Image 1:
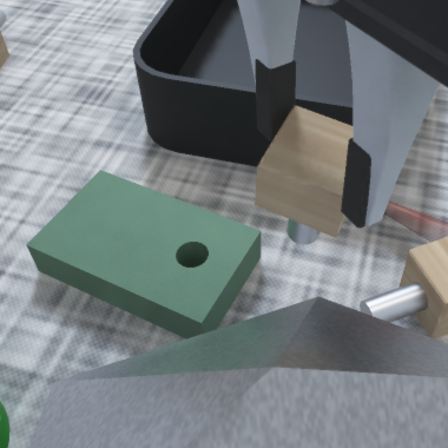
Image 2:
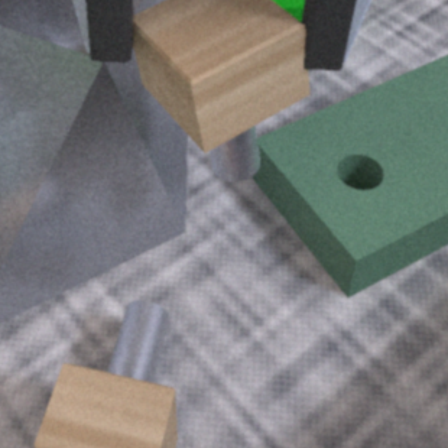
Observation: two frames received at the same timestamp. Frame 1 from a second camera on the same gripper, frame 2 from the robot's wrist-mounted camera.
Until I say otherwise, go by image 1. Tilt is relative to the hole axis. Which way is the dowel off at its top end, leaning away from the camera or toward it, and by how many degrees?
Toward the camera, 8°
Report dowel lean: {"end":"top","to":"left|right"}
{"end":"top","to":"right"}
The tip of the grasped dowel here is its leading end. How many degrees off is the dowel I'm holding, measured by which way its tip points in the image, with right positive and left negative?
-3°
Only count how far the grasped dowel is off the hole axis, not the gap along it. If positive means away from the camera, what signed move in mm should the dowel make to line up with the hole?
+14.0 mm
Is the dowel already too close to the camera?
Yes
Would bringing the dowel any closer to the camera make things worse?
Yes
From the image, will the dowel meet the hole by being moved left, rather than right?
Yes
